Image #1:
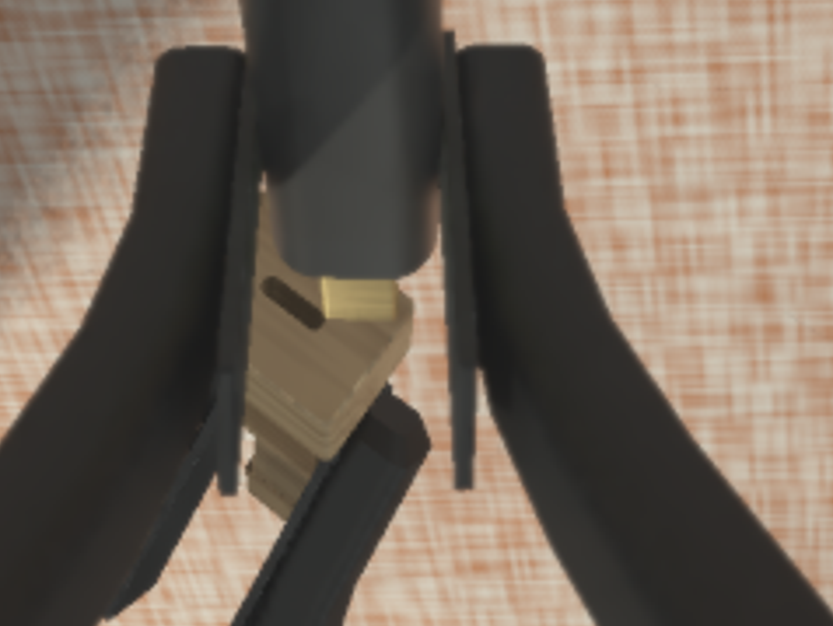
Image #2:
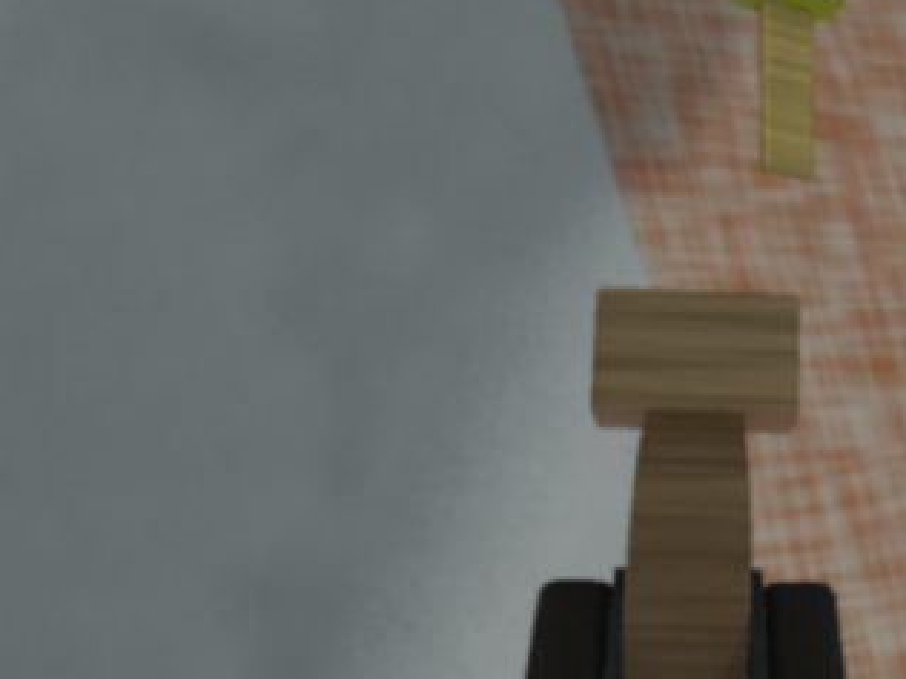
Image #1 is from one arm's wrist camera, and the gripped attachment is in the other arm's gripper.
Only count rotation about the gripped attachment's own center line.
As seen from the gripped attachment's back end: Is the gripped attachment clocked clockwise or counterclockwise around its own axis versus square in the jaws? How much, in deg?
0°
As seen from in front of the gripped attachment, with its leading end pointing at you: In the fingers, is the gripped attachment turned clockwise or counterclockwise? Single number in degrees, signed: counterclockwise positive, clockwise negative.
0
